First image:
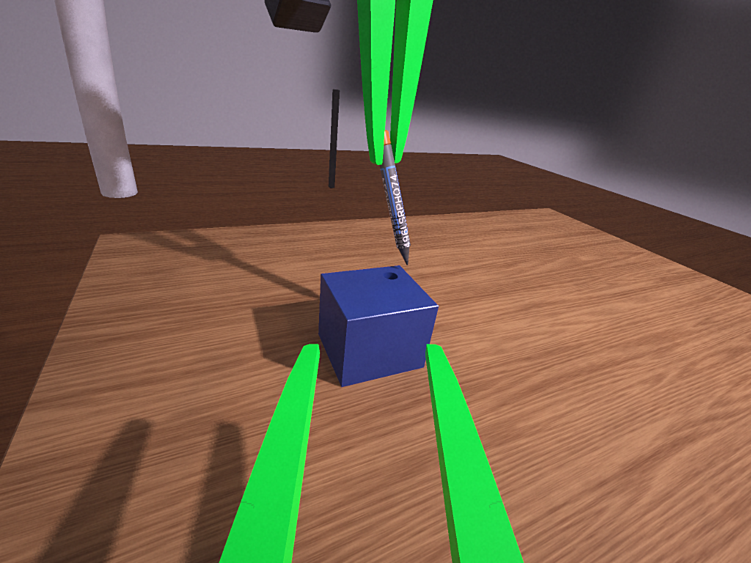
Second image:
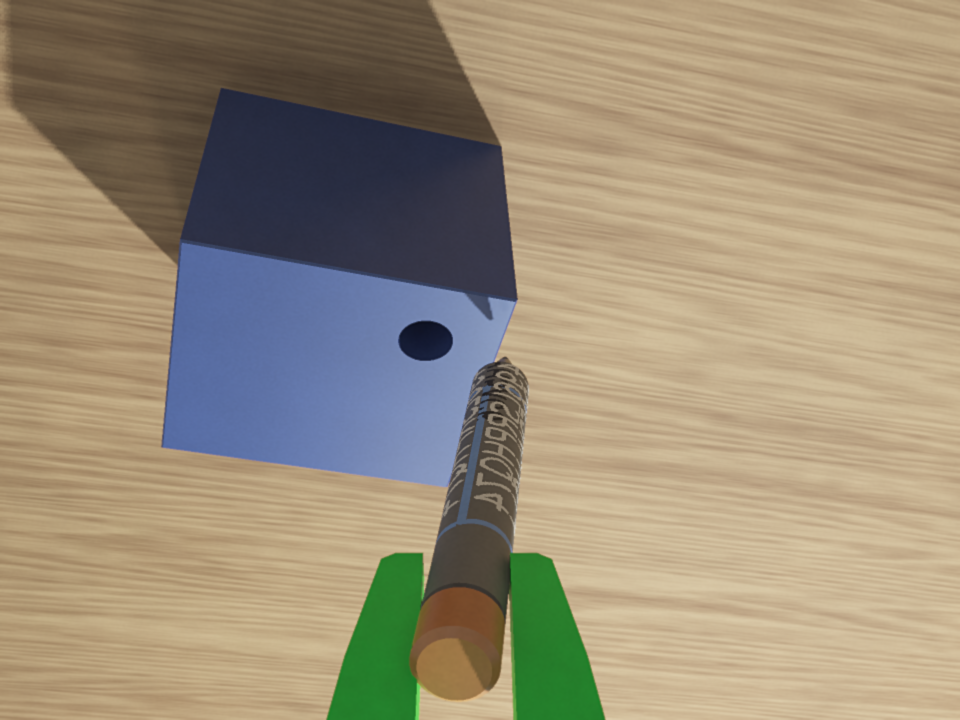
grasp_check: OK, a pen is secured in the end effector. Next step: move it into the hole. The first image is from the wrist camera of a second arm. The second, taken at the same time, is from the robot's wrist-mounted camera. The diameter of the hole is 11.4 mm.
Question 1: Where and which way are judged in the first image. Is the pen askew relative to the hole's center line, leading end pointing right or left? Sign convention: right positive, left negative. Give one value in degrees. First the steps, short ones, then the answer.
Leading end at (407, 265)
50 mm back along its center line: (394, 201)
If it were straight, that would be at (418, 203)
The difference has a component of 23.9 px left
At about 1.38 px/mm, that's 23.9 / 1.38 = 17.3 mm
Its back end leans asin(17.3 / 50) = 20° that way, so its leading end points right
So: 20
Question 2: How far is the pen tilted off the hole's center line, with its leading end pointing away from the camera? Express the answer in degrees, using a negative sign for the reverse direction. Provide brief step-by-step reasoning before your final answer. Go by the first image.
If it were straight, the pen would be seen about 63° from end-on
It's seen about 74° from end-on
Its back end leans 74 - 63 = 11° away from the camera, so its leading end points towards the camera
So: -11
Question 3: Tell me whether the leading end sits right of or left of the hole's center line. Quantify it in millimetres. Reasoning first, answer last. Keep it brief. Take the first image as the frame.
Leading end at (407, 265), hole at (390, 275)
Gap along the axis ≈ 5.7 mm
Pushed straight in, it lands at (406, 271)
Its miss has a component of 14.7 px right
Scale that way ≈ 1.29 px/mm
Offset = 14.7 / 1.29 = 11.4 mm
So: right, 11.4 mm
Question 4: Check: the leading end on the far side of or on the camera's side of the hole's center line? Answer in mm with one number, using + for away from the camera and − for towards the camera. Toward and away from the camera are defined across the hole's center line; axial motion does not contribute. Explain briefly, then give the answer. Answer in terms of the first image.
The first image: leading end at (407, 265), hole at (390, 275)
The second image: leading end at (505, 358), hole at (425, 341)
Let g be the gap along the axis, d the offset away from the first image's camera, and s the offset to the right in the first image
s ≈ 11.4 mm
In the first image it looks 10.3 mm out along the axis: 0.88 g + 0.48 d - 0.01 s = 10.3
In the second image it looks 3.7 mm out along the axis: 0.67 g - 0.53 d + 0.52 s = 3.7
Solving: g = 5.6 mm, d = 11.3 mm
So: 11.3
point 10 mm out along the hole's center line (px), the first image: (392, 264)
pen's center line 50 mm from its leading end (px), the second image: (486, 474)
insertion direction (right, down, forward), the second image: [-0.04, -0.69, 0.72]
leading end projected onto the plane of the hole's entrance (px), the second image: (503, 340)
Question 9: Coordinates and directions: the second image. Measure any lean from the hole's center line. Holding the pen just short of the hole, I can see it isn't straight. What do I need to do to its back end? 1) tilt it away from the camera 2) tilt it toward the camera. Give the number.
1
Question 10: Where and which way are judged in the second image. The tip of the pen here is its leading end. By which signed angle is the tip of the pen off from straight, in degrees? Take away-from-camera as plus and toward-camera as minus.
+22°
